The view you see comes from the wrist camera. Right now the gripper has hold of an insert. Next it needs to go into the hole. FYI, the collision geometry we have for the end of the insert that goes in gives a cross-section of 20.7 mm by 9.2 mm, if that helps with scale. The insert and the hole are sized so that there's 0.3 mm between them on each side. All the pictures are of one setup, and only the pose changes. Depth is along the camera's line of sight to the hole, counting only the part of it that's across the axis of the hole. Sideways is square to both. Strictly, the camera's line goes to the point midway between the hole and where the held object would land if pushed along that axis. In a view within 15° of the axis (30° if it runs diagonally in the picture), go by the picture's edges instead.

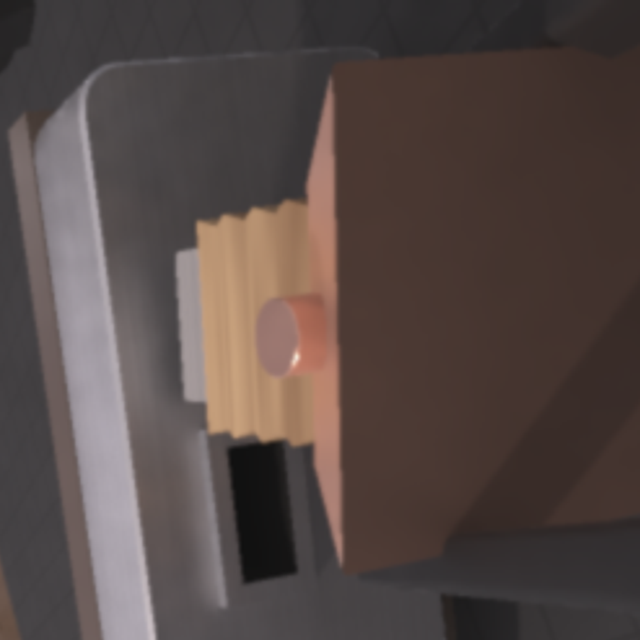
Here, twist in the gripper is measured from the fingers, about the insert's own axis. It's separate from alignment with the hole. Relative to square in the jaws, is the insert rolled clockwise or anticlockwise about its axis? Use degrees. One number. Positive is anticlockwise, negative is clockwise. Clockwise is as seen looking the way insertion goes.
15

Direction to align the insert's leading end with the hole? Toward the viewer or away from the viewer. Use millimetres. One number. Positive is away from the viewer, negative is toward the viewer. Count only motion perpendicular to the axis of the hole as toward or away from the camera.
7.5
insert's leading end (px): x=206, y=324
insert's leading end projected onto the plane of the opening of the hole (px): x=198, y=327

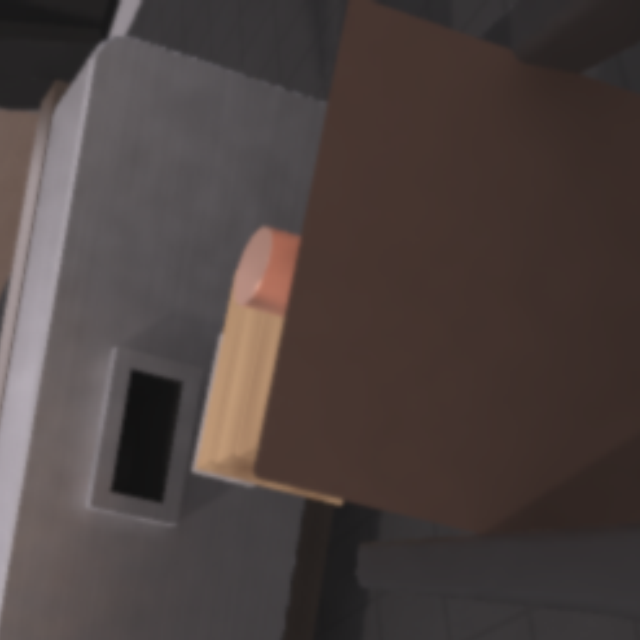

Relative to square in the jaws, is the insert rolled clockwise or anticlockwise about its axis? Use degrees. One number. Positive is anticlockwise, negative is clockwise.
-8

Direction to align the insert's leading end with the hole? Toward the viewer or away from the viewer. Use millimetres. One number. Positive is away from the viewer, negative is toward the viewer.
-3.3
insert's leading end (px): x=232, y=411
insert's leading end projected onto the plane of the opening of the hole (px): x=166, y=437

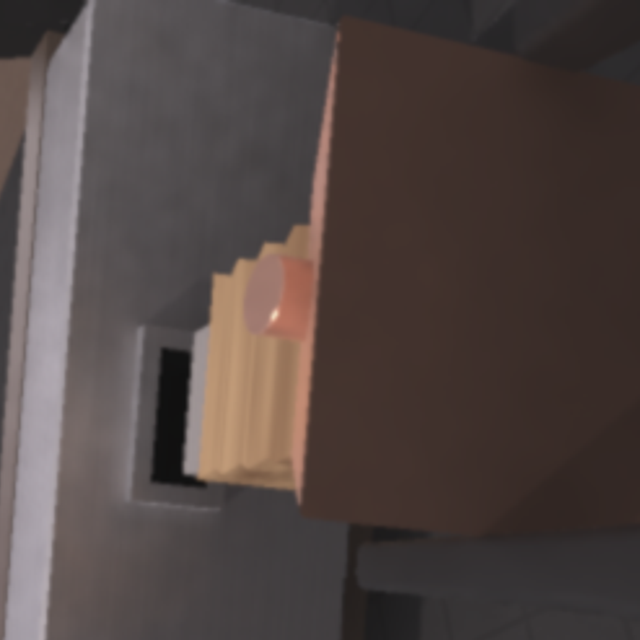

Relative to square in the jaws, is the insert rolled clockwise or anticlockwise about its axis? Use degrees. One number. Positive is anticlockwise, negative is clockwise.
0

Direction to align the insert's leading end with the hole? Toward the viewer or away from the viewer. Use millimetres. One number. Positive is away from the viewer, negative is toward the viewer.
0.0
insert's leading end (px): x=216, y=407
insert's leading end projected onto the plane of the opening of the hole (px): x=184, y=418
